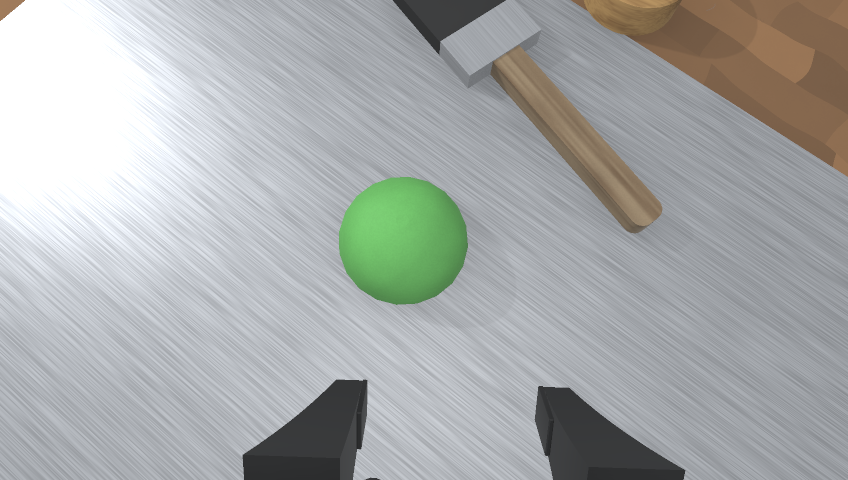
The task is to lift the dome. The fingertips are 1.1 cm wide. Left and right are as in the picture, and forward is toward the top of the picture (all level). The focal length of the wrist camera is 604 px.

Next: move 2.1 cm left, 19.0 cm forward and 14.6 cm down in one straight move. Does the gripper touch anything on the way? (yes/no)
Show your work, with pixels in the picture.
Path of the gripper's tip: [451, 399] to [396, 76]
Height above the table: 12.6 cm to -2.0 cm
After 20.3 cm, a finger hits the table at [356, 109].
Answer: yes

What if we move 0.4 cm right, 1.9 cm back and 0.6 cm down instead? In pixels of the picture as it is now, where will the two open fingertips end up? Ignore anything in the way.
[381, 470] and [550, 476]

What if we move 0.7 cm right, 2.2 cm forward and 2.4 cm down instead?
[398, 329] and [541, 334]

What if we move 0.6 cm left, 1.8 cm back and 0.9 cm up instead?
[336, 472] and [522, 479]

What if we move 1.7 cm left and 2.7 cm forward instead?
[307, 298] and [468, 304]

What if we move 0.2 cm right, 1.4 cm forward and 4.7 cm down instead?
[384, 360] and [513, 364]

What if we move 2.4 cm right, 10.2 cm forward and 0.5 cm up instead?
[452, 55] and [598, 61]
